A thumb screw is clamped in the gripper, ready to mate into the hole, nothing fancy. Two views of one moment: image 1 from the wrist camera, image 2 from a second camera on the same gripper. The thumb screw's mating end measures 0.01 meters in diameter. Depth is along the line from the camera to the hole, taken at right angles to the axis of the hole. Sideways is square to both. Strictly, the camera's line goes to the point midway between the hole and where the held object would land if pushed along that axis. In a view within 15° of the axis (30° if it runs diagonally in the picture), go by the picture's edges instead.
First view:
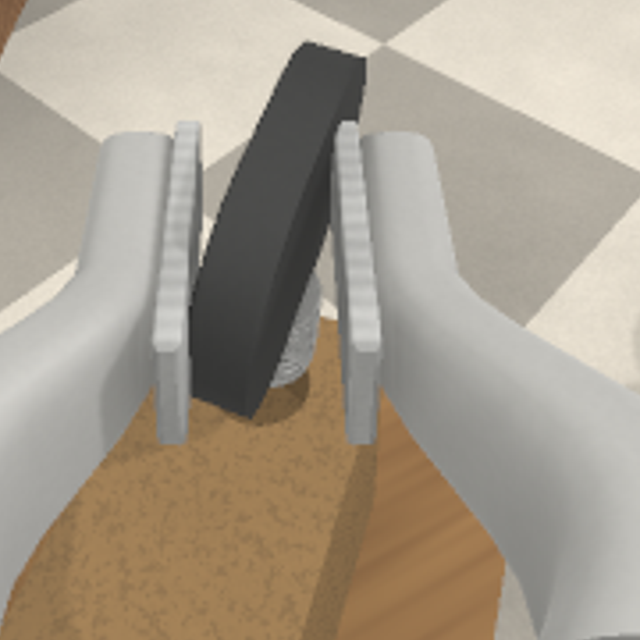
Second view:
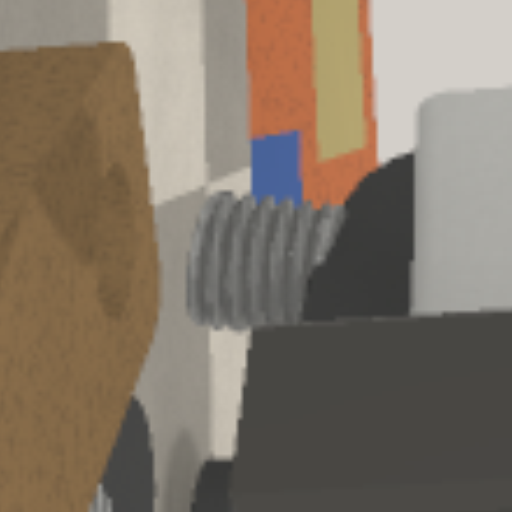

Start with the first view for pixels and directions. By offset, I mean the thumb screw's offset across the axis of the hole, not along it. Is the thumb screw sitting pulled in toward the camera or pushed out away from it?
Pulled in toward the camera, 1 mm.
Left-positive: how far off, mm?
-1 mm
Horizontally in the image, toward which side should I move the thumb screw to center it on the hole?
The left.
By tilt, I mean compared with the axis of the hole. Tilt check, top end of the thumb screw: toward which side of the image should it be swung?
Left
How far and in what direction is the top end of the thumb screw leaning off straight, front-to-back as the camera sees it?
10° toward the camera
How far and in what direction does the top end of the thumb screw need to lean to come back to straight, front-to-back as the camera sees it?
10° away from the camera
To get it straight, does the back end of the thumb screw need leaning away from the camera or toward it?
Away from the camera
